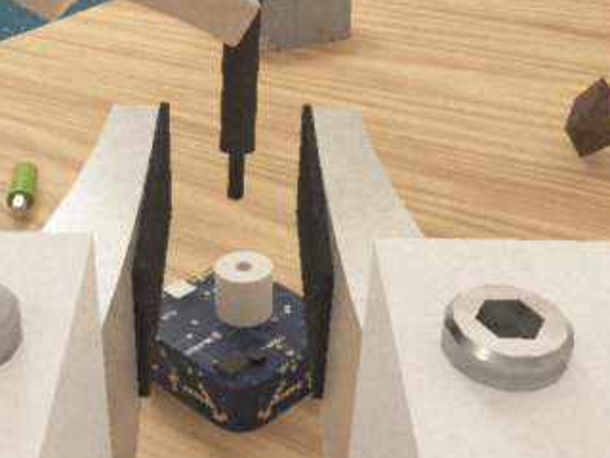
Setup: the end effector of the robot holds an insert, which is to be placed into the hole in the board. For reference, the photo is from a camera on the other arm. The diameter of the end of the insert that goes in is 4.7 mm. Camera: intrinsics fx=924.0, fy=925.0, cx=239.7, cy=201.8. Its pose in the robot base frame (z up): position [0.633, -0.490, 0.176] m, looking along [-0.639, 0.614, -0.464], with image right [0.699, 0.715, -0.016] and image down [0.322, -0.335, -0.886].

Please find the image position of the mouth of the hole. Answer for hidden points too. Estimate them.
[243, 266]
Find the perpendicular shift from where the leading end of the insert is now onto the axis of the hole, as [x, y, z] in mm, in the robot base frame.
[1.7, 1.2, 0.0]
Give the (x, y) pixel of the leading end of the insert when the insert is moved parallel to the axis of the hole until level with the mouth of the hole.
[236, 265]
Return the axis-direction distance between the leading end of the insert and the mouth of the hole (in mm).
22.8
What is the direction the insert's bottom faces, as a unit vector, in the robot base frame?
[0.03, -0.11, -0.99]
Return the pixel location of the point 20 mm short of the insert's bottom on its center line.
[237, 129]
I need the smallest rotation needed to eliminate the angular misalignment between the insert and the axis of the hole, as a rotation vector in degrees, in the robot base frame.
[6, 2, 0]
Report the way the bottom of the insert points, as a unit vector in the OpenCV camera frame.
[-0.04, 0.93, 0.37]
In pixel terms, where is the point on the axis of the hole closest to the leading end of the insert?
[242, 197]
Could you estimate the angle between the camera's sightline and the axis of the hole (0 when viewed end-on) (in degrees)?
58
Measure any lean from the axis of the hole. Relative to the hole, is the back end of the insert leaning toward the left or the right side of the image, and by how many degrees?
Toward the right side, 3 degrees
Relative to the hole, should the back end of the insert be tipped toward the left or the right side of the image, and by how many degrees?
Toward the left side, 3 degrees
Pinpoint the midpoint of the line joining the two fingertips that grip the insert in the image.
[256, 13]
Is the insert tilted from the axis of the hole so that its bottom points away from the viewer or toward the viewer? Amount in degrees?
6° toward
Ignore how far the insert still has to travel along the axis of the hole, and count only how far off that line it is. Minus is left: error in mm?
-2.1 mm
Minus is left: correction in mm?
2.1 mm
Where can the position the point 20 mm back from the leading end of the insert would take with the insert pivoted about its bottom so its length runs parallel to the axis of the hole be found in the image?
[233, 132]
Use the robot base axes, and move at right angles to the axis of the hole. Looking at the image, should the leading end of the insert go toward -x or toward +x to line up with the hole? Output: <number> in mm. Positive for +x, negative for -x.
1.7
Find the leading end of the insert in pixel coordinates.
[235, 197]
